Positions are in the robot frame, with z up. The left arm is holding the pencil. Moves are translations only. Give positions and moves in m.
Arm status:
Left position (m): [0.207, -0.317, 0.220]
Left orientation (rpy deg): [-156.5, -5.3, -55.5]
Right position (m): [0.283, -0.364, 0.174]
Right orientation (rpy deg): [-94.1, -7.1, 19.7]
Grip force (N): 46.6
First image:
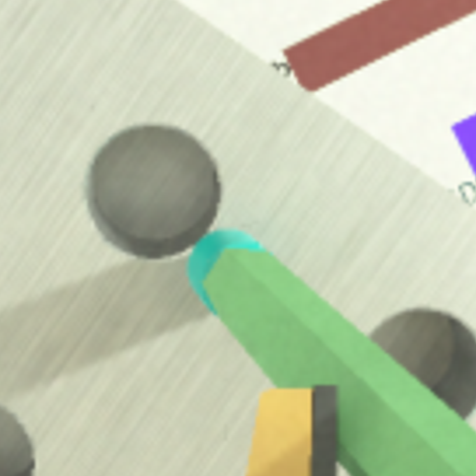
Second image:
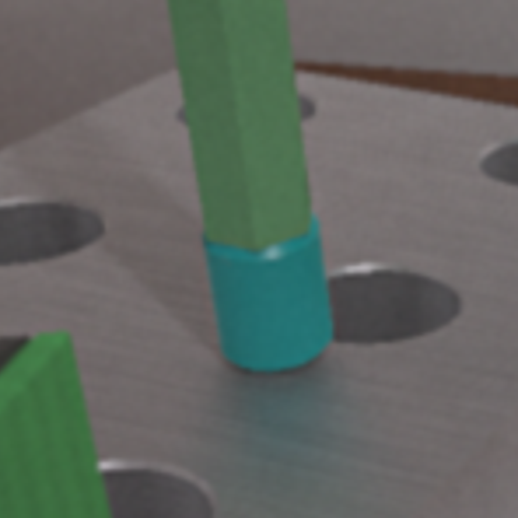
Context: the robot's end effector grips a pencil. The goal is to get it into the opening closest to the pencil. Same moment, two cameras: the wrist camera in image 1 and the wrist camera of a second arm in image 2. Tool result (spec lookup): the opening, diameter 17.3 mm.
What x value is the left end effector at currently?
0.207 m

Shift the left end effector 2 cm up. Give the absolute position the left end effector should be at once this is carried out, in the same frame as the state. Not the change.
[0.207, -0.317, 0.240]

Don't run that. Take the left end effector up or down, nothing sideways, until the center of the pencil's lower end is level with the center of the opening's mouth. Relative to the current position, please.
[0.000, 0.000, -0.001]
